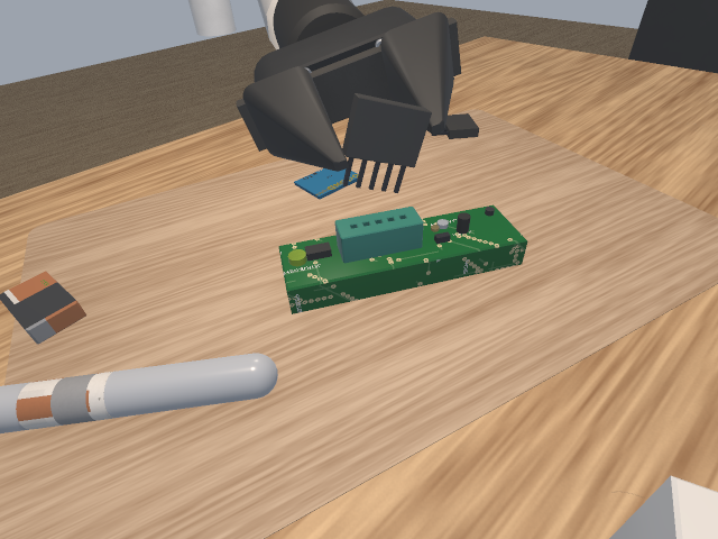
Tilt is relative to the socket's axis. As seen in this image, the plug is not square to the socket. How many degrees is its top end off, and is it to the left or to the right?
16 degrees, to the right
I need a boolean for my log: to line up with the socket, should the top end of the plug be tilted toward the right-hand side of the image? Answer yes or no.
no
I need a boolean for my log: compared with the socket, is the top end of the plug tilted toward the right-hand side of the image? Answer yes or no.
yes
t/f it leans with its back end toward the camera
false
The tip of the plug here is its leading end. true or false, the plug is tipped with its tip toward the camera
true
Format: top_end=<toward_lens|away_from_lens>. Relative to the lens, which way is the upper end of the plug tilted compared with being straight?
top_end=away_from_lens
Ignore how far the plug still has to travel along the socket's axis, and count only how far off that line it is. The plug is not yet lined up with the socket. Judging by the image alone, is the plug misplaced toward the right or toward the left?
Toward the left
